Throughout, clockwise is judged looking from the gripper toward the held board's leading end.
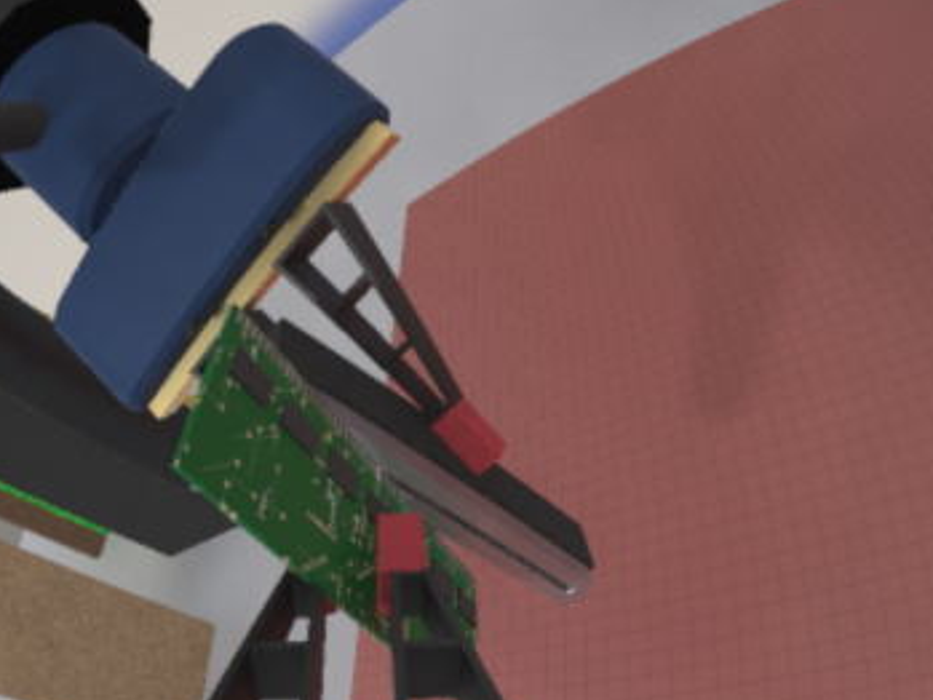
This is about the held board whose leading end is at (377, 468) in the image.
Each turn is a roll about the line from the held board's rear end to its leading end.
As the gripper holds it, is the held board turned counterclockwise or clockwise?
Counterclockwise

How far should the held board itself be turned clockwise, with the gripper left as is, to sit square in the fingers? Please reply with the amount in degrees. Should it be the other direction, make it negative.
31
